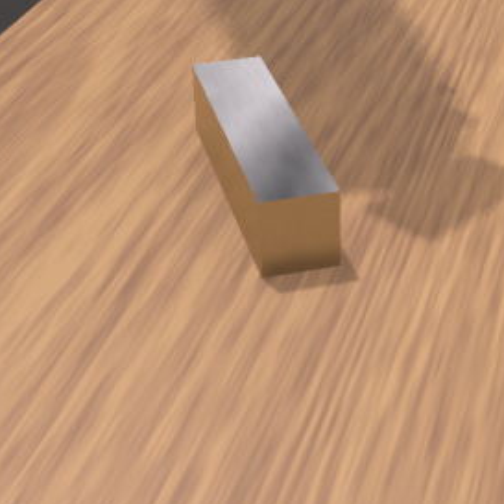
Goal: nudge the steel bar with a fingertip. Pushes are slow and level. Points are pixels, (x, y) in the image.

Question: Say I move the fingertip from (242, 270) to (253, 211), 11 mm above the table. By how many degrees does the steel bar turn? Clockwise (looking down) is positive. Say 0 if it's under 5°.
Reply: -12
